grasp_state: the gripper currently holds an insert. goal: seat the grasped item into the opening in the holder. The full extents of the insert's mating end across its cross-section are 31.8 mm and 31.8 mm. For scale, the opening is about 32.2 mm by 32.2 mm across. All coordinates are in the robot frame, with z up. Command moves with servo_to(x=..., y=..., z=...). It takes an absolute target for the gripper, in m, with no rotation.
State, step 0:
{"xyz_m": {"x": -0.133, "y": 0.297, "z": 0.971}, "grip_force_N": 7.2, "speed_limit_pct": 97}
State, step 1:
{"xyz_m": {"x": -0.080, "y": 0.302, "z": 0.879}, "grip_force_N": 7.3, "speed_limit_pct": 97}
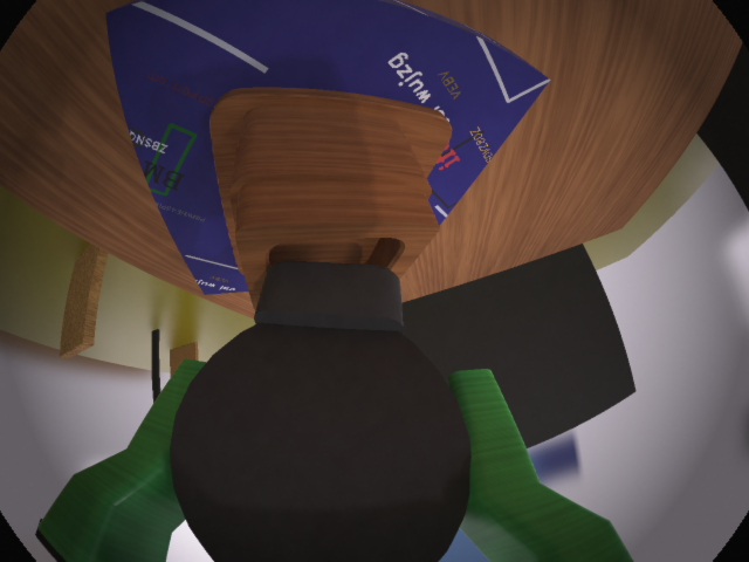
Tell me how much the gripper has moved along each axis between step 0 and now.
{"x": 0.053, "y": 0.005, "z": -0.092}

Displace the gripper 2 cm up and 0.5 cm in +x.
servo_to(x=-0.075, y=0.302, z=0.899)

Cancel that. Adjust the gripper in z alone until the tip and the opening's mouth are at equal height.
servo_to(x=-0.080, y=0.302, z=0.873)
